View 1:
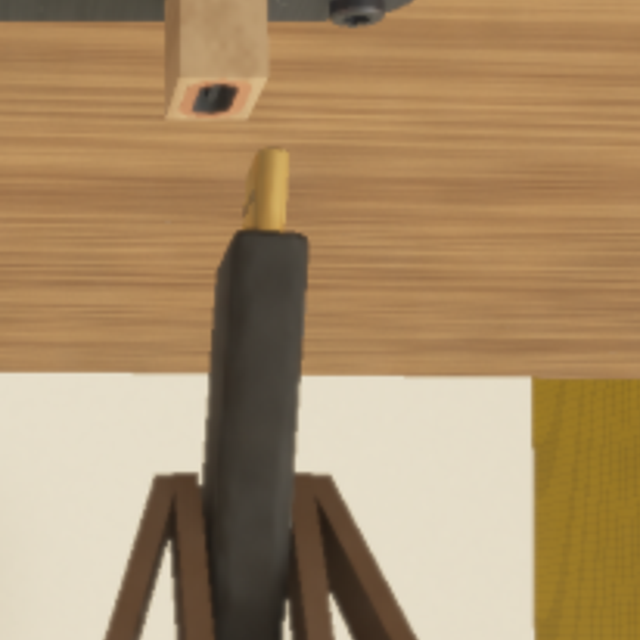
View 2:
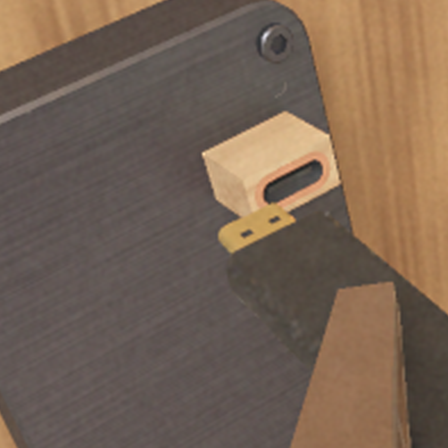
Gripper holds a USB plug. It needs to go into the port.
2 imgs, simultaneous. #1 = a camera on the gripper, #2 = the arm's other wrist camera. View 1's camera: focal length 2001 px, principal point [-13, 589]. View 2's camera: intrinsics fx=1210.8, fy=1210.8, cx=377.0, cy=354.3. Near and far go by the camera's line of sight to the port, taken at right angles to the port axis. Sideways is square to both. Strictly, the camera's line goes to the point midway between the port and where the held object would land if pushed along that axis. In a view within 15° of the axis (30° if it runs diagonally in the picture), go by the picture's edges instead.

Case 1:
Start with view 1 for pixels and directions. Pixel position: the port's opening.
[214, 99]
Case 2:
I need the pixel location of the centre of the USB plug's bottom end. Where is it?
[267, 162]
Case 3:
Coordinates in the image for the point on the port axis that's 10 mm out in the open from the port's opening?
[215, 219]
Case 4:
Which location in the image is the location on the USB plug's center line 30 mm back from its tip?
[241, 548]
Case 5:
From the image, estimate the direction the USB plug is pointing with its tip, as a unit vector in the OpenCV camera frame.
[0.08, -0.99, 0.08]
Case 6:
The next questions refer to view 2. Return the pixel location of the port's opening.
[293, 182]
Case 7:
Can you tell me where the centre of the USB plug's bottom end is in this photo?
[248, 222]
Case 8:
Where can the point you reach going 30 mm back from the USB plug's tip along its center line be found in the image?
[394, 357]
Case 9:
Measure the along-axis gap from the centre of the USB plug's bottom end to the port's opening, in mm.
8 mm
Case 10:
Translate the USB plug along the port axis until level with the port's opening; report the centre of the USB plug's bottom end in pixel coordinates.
[215, 199]
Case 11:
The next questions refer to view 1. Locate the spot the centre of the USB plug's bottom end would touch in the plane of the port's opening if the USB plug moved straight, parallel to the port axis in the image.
[267, 61]
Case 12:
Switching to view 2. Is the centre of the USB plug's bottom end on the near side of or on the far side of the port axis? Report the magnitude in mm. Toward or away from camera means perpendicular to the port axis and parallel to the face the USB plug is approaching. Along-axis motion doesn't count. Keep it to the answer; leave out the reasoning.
Near side, 8 mm
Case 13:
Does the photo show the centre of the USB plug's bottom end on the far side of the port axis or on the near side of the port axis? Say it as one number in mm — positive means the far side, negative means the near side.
-8
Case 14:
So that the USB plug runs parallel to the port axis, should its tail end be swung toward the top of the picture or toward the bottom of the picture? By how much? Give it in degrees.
Up, 5°
